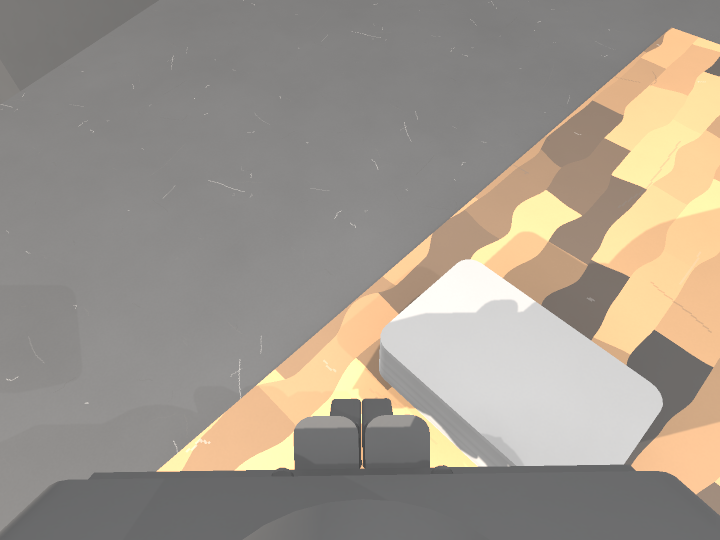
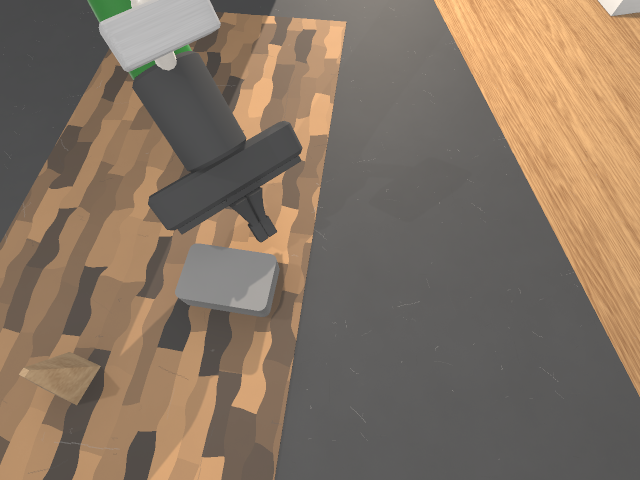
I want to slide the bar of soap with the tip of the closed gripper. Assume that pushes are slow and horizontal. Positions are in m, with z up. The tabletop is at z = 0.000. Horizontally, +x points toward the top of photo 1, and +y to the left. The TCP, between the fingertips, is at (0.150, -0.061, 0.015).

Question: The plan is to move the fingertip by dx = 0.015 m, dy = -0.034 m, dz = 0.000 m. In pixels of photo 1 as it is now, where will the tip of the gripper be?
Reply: (462, 373)

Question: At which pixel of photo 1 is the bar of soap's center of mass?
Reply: (506, 380)

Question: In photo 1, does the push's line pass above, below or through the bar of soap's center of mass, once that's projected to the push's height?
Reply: Above it

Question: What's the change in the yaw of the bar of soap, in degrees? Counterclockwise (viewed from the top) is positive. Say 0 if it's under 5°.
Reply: -12

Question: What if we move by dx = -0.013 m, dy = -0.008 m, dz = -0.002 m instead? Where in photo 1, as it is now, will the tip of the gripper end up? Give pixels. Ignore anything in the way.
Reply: (389, 465)

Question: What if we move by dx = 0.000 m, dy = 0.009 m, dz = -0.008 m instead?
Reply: (334, 427)

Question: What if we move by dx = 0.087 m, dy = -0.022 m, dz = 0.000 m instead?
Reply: (412, 215)
